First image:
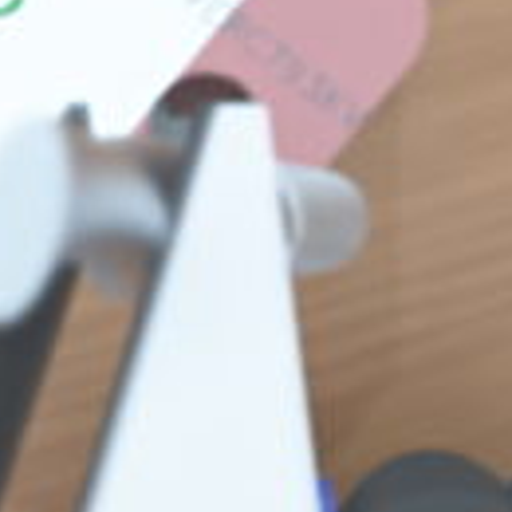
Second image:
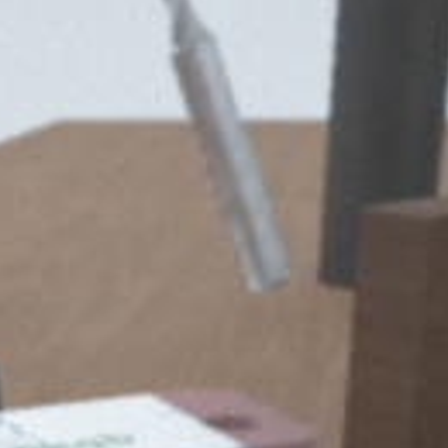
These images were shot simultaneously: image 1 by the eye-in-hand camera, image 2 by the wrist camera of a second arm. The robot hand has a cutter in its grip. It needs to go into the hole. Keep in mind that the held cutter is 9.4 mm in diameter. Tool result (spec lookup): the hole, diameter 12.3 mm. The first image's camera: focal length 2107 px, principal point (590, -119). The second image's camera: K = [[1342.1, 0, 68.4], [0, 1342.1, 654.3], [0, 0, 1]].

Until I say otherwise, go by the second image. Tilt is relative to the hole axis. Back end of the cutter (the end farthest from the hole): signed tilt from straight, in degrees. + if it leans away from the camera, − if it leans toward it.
-4.0°
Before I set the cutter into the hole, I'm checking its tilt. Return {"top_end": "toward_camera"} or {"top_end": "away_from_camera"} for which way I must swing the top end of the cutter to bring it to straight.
{"top_end": "away_from_camera"}
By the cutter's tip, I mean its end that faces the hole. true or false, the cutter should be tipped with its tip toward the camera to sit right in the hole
true
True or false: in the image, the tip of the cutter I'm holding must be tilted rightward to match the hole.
False
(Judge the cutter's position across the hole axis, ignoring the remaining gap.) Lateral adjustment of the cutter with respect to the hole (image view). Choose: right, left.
Left
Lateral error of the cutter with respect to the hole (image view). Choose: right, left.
Right
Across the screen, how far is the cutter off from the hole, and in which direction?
6.2 mm to the right
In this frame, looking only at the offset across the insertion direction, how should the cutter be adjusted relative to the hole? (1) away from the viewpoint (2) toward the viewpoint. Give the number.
2
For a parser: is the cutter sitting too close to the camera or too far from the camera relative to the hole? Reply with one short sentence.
It is too far from the camera.
